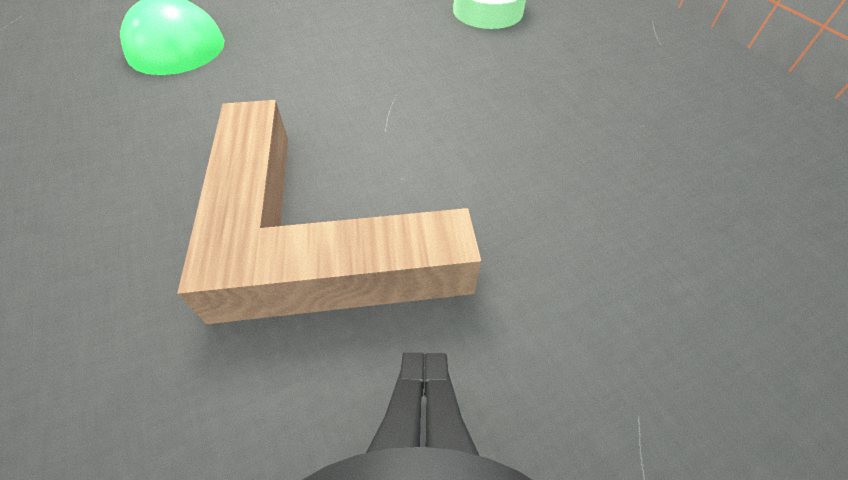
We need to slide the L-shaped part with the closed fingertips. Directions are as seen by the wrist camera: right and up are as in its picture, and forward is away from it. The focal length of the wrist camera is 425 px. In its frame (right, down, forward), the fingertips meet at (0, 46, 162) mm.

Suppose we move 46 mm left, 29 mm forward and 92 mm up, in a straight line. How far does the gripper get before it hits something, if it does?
About 34 mm

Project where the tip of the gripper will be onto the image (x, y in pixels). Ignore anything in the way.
(322, 136)

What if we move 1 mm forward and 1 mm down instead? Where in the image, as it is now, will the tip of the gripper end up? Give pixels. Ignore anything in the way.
(424, 363)

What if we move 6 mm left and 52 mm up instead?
(407, 223)

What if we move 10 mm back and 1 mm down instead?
(424, 369)

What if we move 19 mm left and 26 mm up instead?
(373, 292)
